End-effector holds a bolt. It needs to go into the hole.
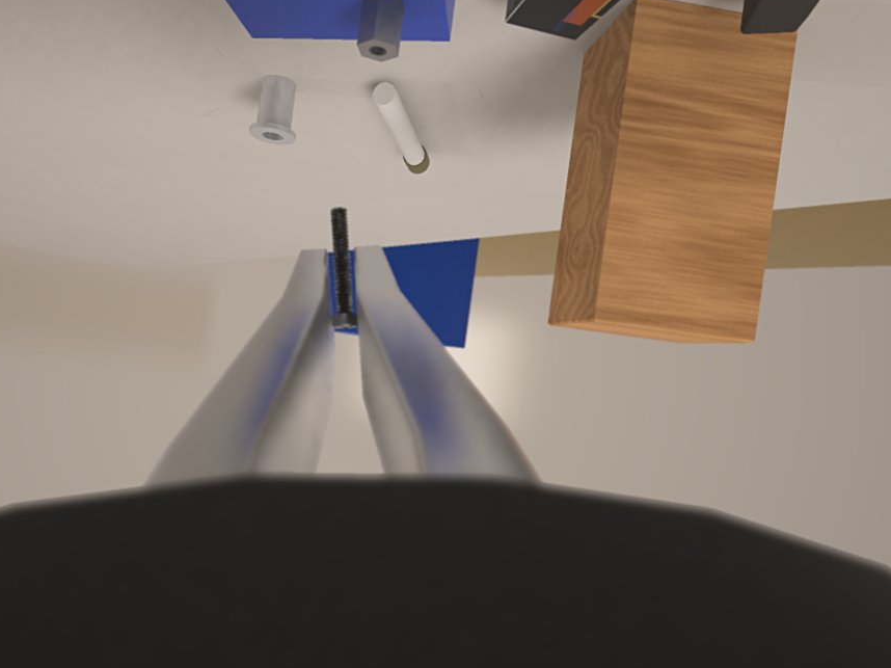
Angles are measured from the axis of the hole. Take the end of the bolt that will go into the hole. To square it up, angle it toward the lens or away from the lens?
Toward the lens

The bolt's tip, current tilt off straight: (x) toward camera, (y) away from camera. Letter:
y

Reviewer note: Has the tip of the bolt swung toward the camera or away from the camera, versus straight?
The tip has swung 2° away from the camera.

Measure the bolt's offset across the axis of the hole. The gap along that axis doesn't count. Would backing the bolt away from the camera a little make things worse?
No

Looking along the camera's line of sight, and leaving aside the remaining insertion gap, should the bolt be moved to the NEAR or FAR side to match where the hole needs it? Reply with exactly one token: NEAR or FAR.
FAR

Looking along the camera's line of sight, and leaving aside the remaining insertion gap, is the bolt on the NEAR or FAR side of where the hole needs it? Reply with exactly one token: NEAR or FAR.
NEAR

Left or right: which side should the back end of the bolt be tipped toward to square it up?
Left

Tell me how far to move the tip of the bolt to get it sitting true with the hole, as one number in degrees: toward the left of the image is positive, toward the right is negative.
-11°

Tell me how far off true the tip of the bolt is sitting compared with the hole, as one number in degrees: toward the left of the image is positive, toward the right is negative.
11°

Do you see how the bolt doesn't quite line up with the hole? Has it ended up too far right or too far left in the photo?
It's ended up too far left.
